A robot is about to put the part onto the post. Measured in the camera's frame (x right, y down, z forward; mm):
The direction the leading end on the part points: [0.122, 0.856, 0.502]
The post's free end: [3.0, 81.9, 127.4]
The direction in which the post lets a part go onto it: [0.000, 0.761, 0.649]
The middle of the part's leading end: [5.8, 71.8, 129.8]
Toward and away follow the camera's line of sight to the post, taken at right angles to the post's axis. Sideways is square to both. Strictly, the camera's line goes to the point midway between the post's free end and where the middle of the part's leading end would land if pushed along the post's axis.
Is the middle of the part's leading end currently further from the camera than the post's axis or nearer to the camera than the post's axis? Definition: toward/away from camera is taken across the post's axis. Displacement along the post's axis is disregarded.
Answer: Further
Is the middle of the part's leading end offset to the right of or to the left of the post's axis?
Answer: Right
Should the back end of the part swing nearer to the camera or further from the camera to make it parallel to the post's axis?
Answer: Nearer
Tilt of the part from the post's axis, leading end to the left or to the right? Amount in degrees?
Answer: Right, 8 deg
